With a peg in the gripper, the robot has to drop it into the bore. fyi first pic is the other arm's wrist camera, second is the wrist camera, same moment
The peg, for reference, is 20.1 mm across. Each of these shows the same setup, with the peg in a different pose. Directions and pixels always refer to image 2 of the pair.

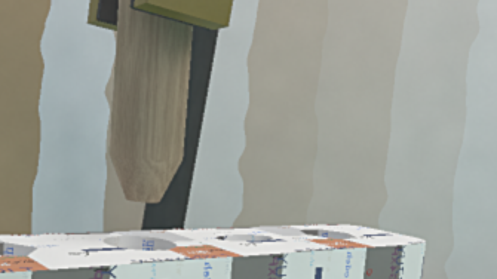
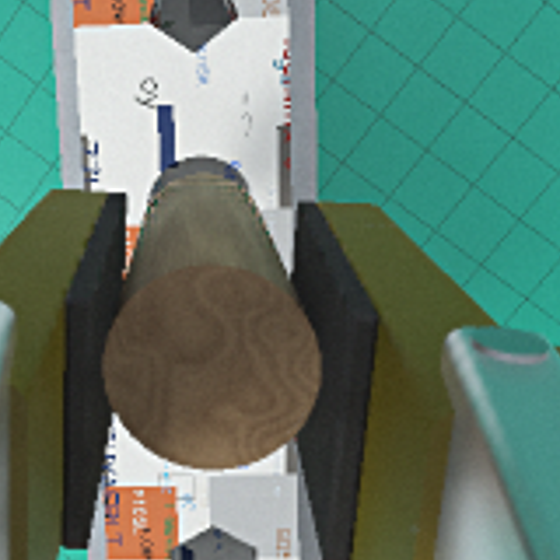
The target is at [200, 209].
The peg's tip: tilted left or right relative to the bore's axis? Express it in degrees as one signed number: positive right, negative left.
0

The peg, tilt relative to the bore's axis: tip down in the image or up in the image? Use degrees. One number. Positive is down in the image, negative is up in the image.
0

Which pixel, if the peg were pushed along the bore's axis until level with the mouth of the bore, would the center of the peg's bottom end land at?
[200, 208]

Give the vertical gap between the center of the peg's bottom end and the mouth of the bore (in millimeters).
11.8 mm

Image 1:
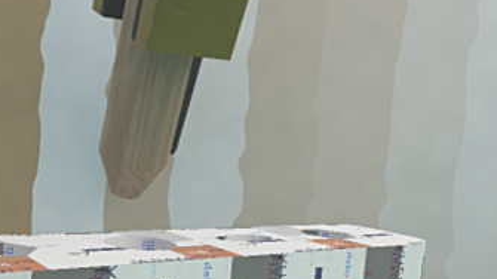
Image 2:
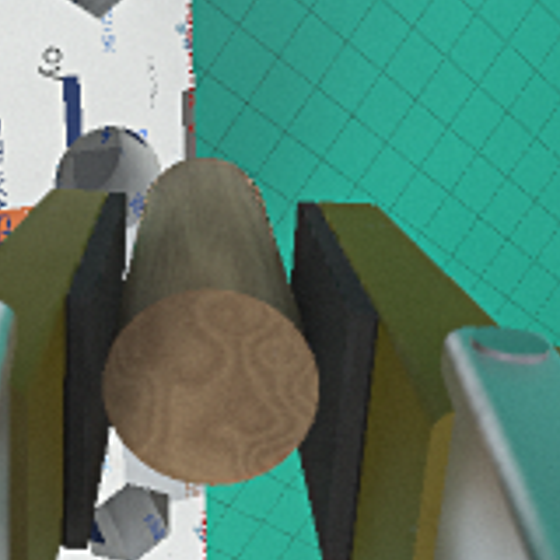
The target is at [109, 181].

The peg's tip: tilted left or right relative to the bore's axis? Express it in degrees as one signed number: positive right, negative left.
22

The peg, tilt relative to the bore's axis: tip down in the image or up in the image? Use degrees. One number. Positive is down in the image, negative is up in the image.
2

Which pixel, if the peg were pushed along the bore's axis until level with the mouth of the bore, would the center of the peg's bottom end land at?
[177, 181]

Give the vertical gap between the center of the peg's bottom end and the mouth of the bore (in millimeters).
12.6 mm

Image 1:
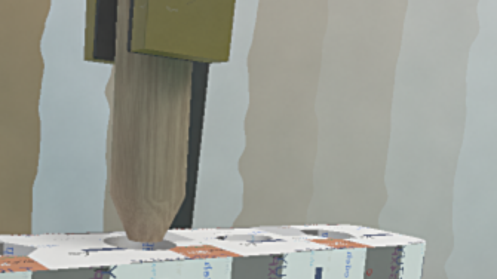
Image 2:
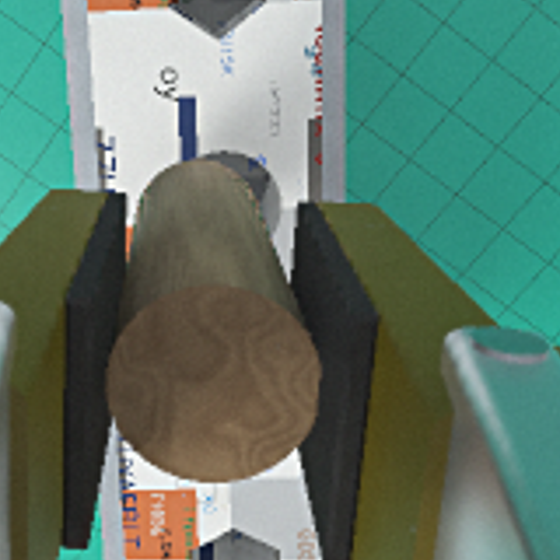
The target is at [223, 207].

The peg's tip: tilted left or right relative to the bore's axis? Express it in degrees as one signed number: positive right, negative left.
-1

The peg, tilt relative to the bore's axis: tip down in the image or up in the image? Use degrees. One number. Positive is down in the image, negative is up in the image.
1

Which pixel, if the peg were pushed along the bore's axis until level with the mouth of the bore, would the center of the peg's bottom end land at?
[195, 200]

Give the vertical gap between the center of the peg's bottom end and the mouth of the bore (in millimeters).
1.9 mm

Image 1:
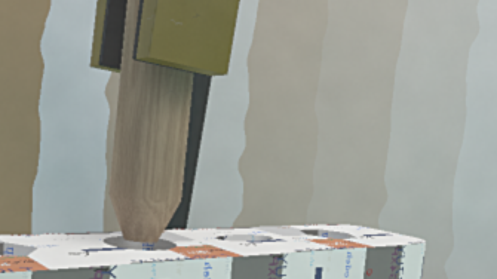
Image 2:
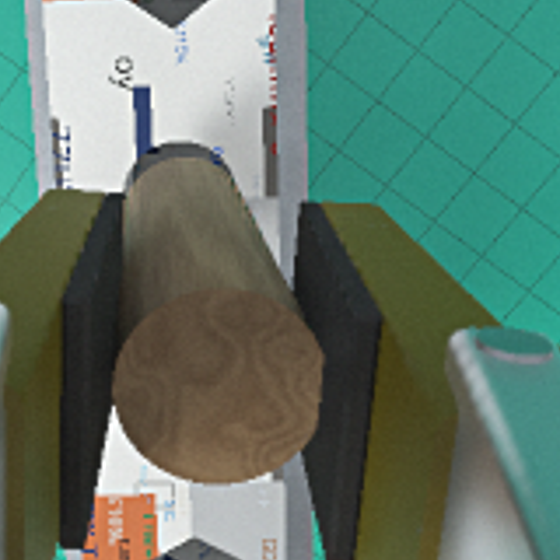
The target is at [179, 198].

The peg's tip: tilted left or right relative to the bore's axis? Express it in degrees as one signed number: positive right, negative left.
-4

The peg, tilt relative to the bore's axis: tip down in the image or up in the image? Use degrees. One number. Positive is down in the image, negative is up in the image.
-4

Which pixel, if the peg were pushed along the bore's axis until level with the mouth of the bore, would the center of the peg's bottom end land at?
[180, 199]

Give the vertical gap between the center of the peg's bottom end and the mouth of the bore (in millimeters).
0.6 mm

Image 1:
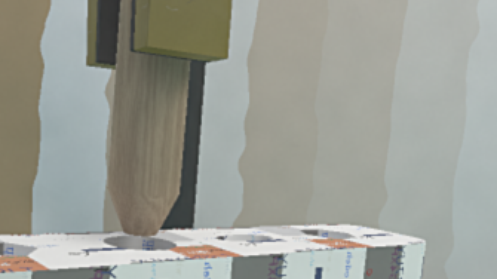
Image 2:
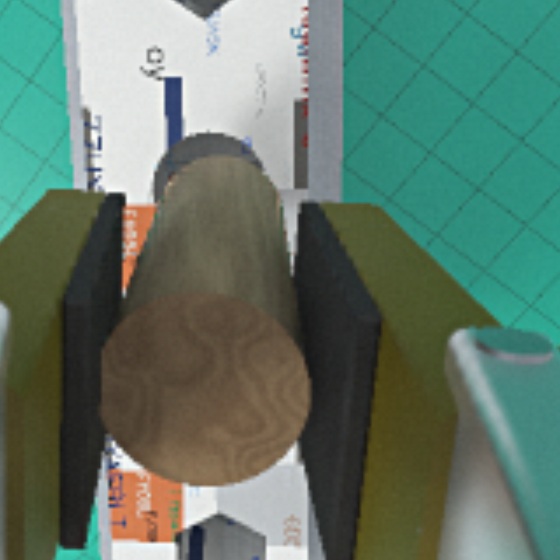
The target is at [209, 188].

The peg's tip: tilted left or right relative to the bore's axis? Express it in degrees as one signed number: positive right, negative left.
0

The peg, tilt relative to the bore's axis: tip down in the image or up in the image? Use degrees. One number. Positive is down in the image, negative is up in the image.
0

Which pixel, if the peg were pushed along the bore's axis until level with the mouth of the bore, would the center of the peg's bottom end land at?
[222, 194]

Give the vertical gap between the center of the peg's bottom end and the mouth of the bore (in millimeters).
2.2 mm

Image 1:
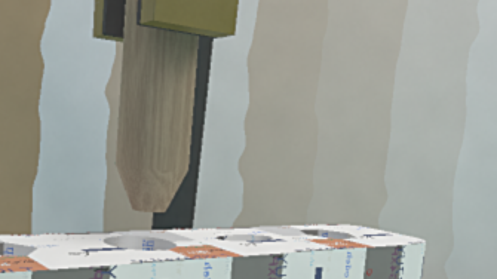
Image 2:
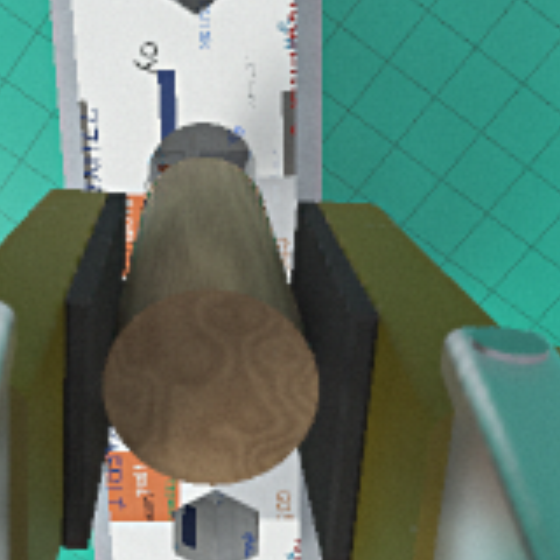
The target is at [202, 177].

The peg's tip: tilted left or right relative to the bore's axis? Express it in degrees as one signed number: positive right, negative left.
0

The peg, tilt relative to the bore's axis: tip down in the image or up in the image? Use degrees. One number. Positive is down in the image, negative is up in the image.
0

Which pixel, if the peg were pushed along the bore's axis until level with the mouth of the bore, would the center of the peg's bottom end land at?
[202, 187]

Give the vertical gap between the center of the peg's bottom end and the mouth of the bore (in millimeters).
9.2 mm
